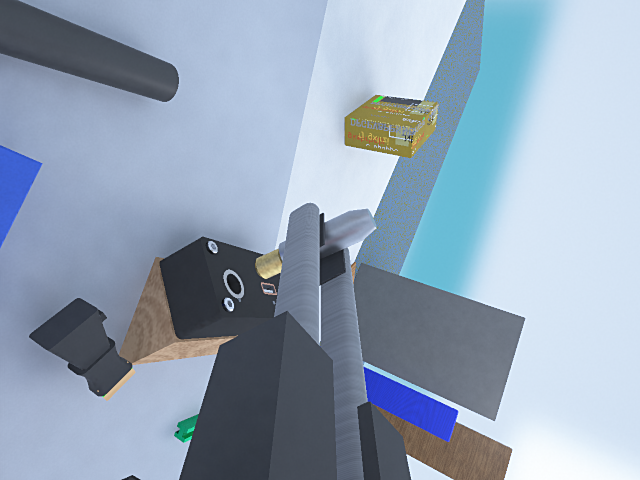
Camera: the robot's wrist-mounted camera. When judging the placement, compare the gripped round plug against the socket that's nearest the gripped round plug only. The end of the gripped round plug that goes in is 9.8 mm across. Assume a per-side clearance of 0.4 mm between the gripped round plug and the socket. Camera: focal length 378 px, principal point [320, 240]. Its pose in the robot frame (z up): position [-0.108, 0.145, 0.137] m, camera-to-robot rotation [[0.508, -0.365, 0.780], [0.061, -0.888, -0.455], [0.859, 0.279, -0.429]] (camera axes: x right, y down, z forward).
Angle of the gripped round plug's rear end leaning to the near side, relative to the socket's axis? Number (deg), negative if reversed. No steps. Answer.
0

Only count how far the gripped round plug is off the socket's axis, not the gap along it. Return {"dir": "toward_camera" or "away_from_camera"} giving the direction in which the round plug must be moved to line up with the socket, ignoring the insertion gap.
{"dir": "away_from_camera"}

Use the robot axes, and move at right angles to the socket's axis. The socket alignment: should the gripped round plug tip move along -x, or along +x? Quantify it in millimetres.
+x, 6 mm

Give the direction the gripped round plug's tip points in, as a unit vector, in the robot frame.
[-0.38, -0.53, -0.76]

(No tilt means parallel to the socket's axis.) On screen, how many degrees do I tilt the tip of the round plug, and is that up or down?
3°, down

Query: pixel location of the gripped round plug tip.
[259, 269]

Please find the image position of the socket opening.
[234, 283]

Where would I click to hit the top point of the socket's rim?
[228, 273]

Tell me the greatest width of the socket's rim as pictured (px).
23 px

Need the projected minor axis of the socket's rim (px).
12 px

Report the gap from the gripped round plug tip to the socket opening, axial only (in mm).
18 mm

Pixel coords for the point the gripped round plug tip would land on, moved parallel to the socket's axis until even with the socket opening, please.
[226, 286]

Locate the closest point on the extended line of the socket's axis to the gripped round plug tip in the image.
[266, 267]
